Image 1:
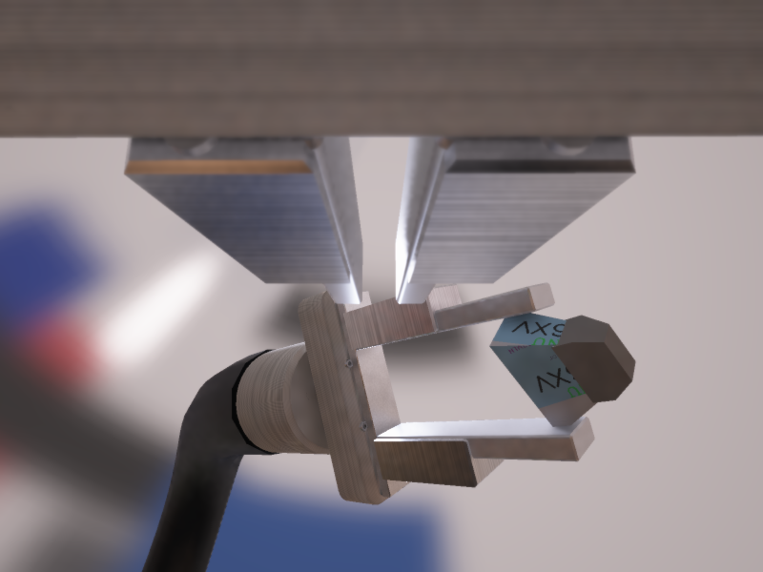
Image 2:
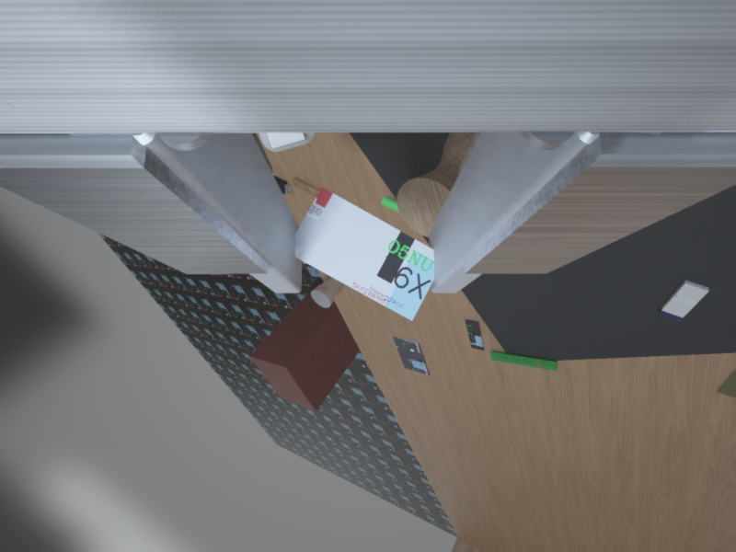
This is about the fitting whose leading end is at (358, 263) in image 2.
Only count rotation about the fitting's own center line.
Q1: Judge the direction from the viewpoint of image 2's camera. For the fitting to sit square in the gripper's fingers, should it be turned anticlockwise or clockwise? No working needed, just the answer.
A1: Anticlockwise
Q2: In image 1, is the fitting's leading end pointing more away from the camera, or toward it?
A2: Toward
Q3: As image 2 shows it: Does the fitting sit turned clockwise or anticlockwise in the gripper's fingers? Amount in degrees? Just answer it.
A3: 29 deg clockwise
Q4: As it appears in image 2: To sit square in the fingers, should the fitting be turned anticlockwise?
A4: Yes
